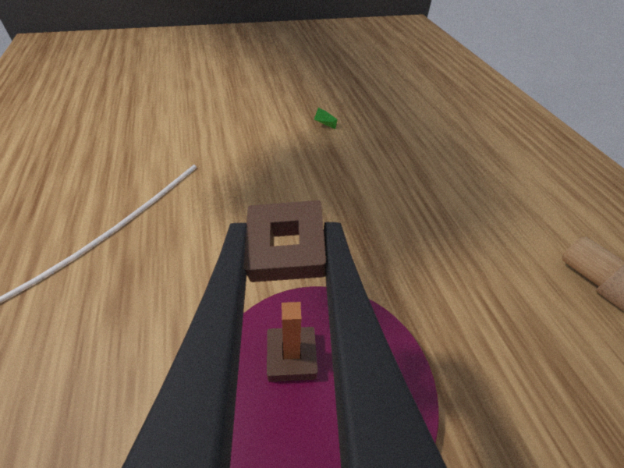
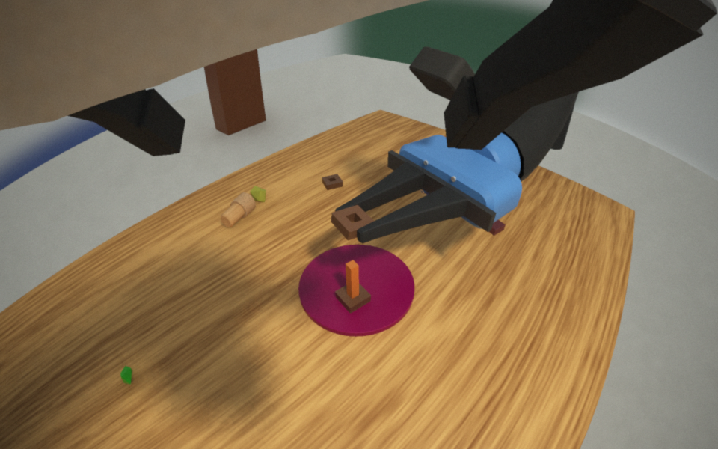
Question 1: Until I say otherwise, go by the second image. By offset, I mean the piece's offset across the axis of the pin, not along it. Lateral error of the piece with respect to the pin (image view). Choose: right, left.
Right
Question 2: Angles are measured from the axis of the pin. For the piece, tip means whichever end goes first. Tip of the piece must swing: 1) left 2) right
2
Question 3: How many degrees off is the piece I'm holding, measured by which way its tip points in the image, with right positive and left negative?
-9°
